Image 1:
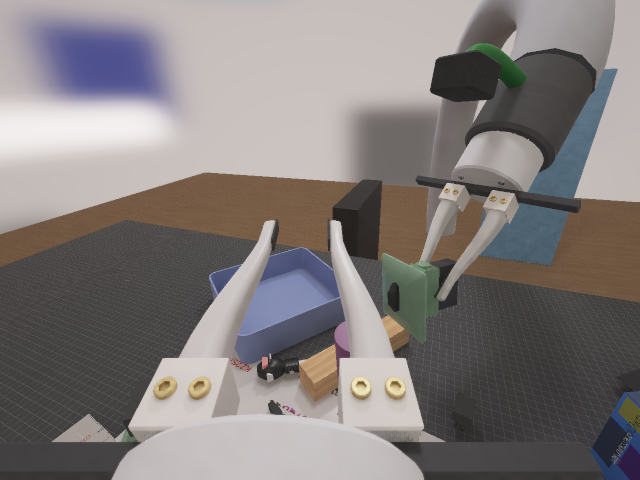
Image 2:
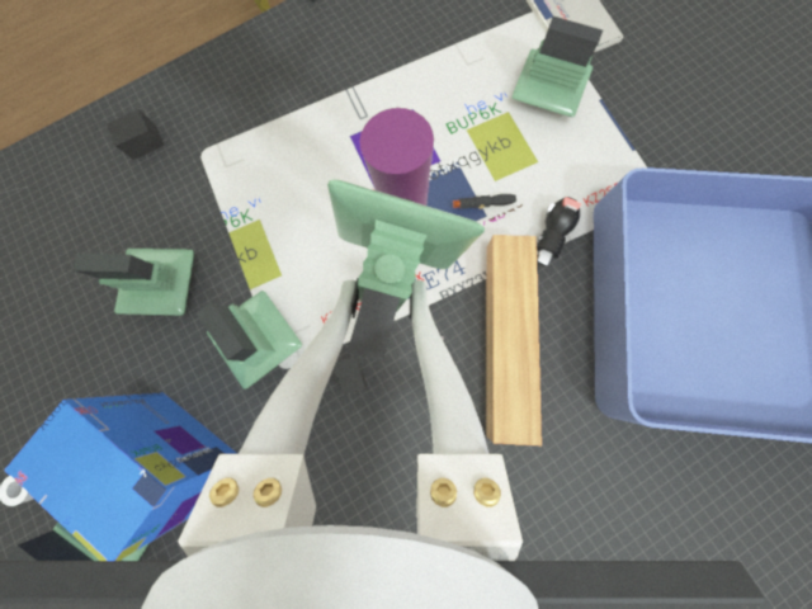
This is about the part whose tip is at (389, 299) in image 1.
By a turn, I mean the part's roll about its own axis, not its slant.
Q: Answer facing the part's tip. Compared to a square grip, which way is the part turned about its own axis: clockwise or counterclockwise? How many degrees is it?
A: counterclockwise, 7°

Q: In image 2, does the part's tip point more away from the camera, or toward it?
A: away

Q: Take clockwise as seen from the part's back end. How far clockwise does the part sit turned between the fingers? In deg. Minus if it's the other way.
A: +7
